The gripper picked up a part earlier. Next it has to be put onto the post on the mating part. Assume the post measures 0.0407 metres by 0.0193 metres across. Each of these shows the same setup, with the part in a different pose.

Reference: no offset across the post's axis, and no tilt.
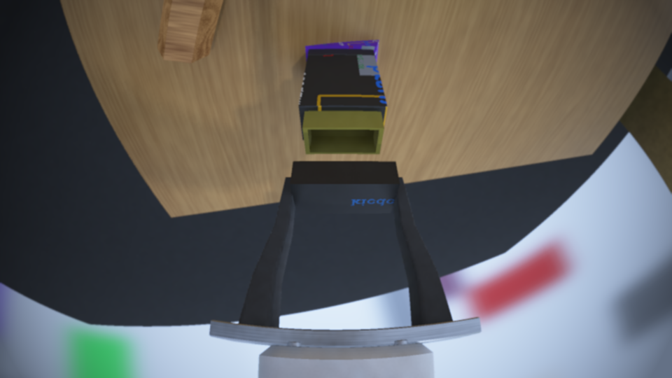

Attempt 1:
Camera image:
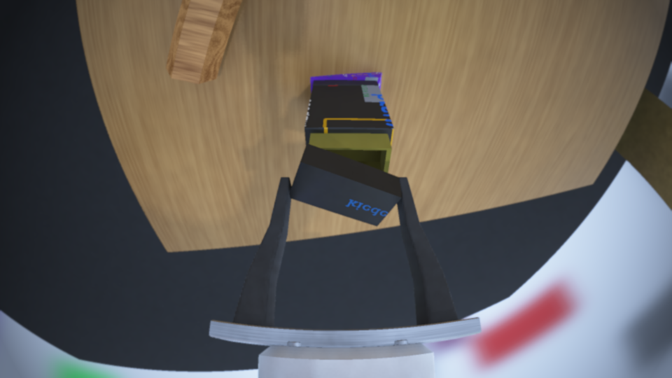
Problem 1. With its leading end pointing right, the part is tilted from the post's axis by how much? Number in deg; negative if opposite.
+7
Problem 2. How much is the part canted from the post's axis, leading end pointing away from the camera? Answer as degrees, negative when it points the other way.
-2
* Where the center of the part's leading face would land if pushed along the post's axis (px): (345, 161)

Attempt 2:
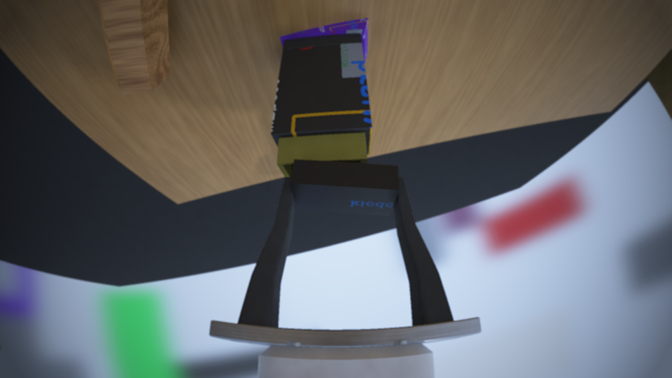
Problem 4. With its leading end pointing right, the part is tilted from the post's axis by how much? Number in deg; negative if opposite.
+5
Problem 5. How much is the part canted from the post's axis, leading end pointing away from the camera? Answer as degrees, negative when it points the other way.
+11
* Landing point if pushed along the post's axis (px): (344, 168)

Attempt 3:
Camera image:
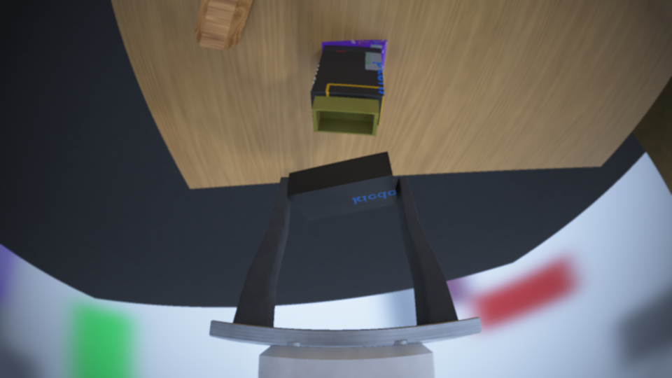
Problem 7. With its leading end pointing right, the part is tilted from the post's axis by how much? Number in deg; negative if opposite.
-7
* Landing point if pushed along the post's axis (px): (350, 107)
